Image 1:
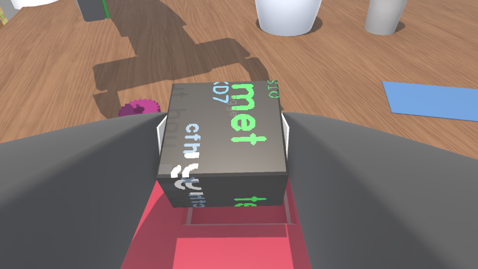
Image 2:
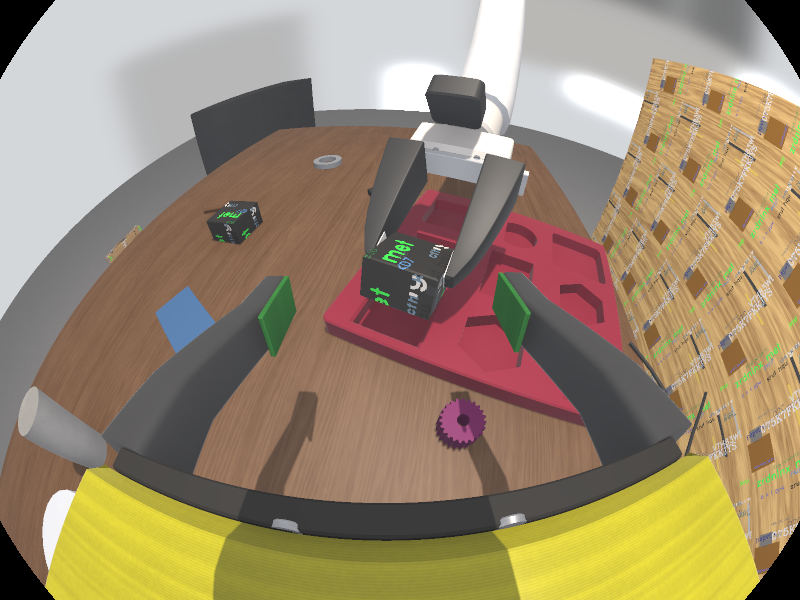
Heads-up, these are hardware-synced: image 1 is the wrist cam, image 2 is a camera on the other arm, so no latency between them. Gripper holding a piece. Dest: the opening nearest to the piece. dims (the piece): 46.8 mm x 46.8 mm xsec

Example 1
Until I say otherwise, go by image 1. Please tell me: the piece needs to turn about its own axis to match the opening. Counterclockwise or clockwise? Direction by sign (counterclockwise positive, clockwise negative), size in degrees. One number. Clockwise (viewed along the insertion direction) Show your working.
Across its leading end, its midline runs from (181, 161) to (275, 159)
Matched to the opening, that would run from (181, 161) to (275, 159)
So it's rolled about 0°
So: 0
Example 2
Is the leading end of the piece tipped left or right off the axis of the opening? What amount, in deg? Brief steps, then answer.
Leading end at (228, 160)
20 mm back along its center line: (225, 136)
If it were straight, that would be at (226, 128)
The difference has a component of 1.4 px left
At about 2.34 px/mm, that's 1.4 / 2.34 = 0.6 mm
Its back end leans asin(0.6 / 20) = 2° that way, so its leading end points right
So: 2 degrees right
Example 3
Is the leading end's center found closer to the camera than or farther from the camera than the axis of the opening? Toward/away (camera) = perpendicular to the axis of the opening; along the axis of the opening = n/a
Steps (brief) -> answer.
Image 1: leading end at (228, 160), opening at (238, 180)
Image 2: leading end at (406, 290), opening at (398, 307)
Let g be the gap along the axis, d the offset away from image 1's camera, and s the offset to the right in image 1
s ≈ -4.6 mm
In image 1 it looks 9.4 mm out along the axis: 0.65 g + 0.76 d + 0.02 s = 9.4
In image 2 it looks 11.8 mm out along the axis: 0.65 g - 0.72 d + 0.26 s = 11.8
Solving: g = 17.4 mm, d = -2.4 mm
So: closer
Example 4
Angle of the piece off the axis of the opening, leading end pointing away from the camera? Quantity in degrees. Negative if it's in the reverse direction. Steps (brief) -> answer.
If it were straight, the piece would be seen about 44° from end-on
It's seen about 31° from end-on
Its back end leans 44 - 31 = 13° closer to the camera, so its leading end points farther from the camera
So: 13
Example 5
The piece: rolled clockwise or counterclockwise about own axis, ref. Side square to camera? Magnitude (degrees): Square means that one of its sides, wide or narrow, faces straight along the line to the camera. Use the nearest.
7 degrees clockwise
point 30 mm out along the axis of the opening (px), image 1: (237, 137)
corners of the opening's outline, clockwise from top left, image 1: (197, 148), (280, 147), (291, 220), (185, 221)
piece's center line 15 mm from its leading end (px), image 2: (410, 271)
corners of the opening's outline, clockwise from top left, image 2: (383, 276), (441, 295), (417, 345), (352, 320)
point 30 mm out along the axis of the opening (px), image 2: (399, 277)
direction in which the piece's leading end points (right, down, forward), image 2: [-0.14, 0.80, 0.58]
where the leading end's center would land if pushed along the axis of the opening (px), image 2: (405, 307)
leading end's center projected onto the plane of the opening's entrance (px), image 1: (229, 184)
